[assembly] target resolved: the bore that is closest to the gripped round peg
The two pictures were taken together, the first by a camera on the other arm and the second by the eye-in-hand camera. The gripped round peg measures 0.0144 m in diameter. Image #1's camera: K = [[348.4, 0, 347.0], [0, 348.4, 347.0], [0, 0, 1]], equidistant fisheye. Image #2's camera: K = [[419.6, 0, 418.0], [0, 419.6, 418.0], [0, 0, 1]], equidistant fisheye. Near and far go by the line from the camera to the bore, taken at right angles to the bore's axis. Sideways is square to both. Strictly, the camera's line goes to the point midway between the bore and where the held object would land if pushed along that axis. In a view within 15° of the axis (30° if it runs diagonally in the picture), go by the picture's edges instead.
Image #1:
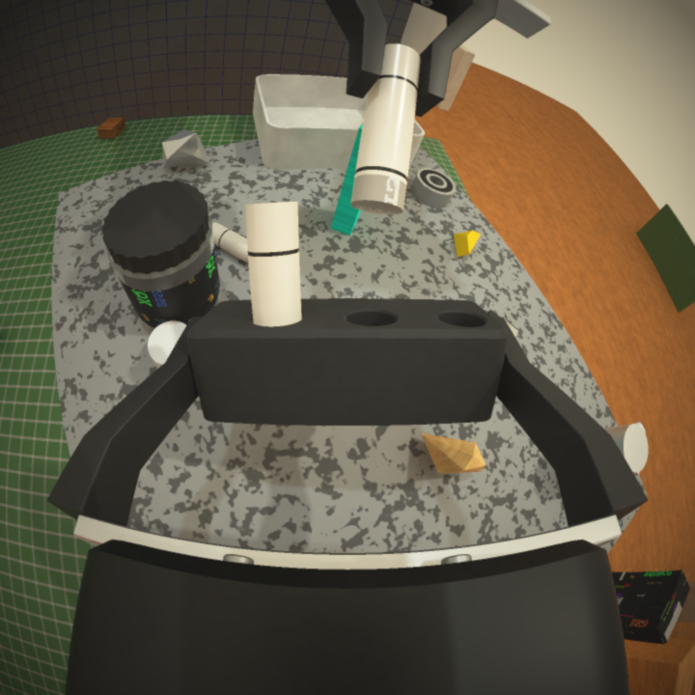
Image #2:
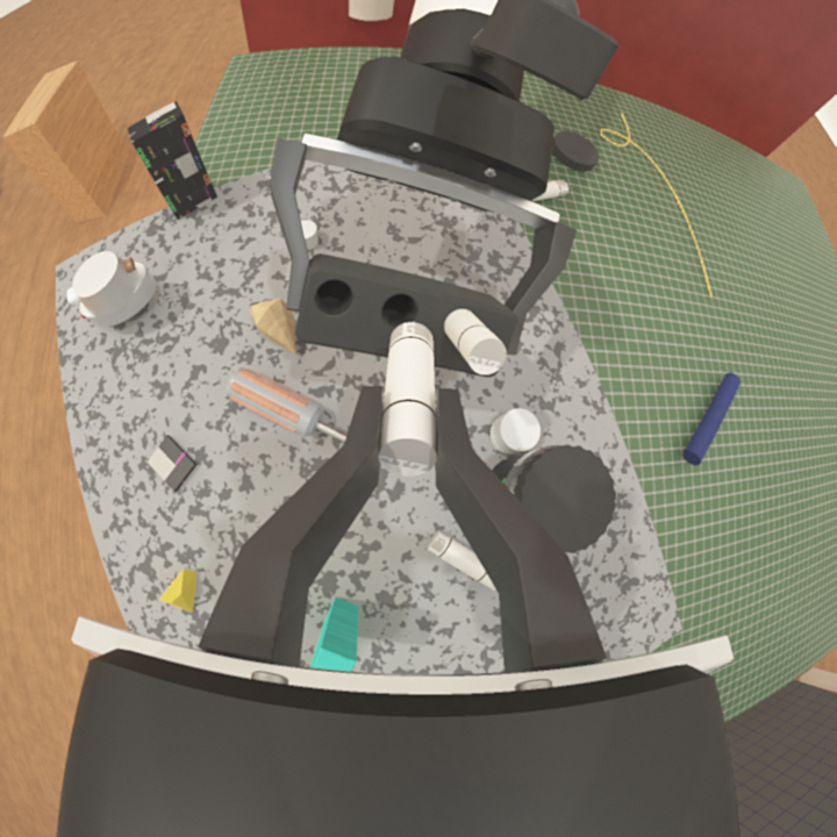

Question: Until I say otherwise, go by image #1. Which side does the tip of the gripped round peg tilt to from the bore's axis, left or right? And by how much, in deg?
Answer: left, 7°
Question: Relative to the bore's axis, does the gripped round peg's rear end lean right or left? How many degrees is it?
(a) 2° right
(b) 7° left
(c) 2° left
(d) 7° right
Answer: d
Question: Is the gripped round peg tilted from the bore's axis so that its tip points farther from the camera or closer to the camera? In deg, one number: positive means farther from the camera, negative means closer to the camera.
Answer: -15
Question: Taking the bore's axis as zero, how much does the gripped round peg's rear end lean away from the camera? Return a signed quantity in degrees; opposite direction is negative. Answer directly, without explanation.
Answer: 15
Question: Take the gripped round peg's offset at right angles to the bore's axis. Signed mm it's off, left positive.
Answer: -1 mm
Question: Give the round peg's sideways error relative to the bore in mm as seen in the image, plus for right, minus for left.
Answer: +1 mm
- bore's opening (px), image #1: x=371, y=316
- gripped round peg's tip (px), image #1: x=376, y=207
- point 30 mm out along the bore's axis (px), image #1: x=373, y=212
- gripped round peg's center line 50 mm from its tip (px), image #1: x=396, y=63
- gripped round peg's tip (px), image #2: x=411, y=340
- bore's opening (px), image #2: x=400, y=311
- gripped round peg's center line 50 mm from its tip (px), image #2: x=408, y=449
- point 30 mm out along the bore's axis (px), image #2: x=414, y=337
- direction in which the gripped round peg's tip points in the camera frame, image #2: [0.01, -0.69, 0.72]
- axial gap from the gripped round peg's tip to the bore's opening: 31 mm
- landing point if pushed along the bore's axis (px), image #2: x=397, y=313
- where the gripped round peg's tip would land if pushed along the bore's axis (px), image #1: x=374, y=315
